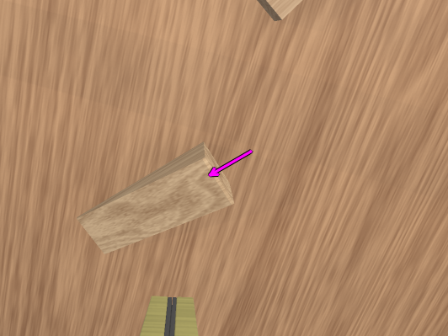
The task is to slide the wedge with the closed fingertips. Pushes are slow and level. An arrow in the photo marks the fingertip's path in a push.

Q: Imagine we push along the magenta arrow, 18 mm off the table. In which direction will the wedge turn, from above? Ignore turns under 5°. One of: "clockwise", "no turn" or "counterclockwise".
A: no turn

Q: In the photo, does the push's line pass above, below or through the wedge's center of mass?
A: Through it

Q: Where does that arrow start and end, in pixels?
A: From (250, 151) to (210, 174)
